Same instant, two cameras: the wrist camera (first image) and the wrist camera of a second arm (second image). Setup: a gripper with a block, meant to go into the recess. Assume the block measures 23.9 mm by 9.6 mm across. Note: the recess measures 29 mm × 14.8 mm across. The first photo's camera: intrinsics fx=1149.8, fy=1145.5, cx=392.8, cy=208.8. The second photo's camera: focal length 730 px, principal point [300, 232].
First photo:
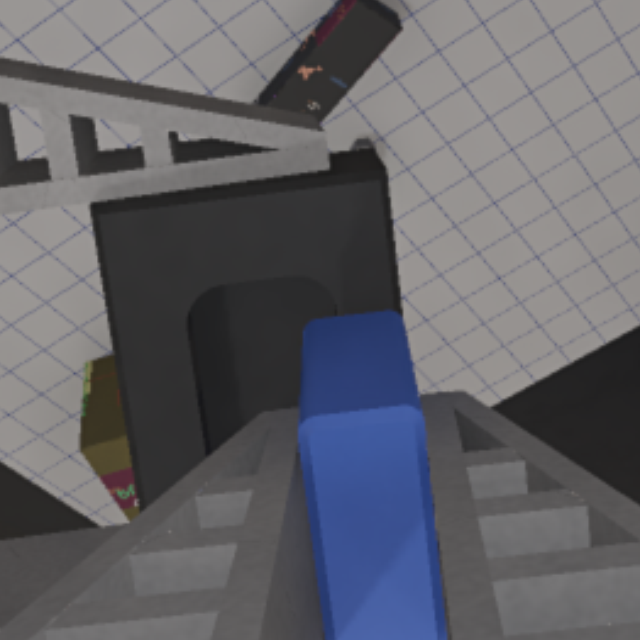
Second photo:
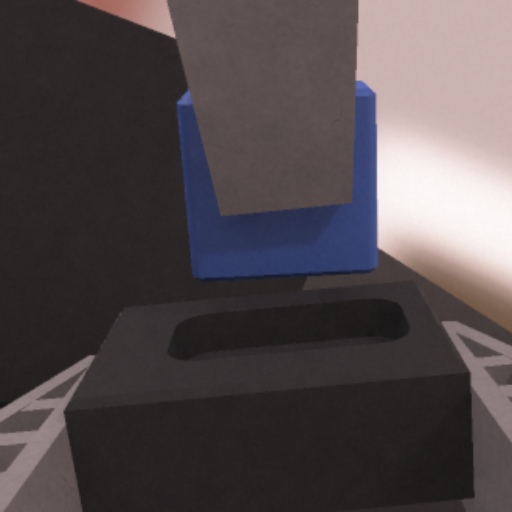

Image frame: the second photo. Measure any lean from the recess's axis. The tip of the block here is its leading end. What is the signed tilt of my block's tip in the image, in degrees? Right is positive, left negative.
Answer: -3°
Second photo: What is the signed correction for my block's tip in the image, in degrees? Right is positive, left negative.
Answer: 3°
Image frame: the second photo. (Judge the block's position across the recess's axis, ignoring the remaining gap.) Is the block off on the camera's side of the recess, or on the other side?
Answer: the other side
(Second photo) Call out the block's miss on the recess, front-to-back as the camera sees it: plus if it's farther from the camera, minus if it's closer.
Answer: +8.7 mm
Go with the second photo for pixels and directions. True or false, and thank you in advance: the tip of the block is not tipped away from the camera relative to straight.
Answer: False
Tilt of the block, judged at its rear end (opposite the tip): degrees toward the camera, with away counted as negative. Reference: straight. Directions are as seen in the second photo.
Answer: 3°
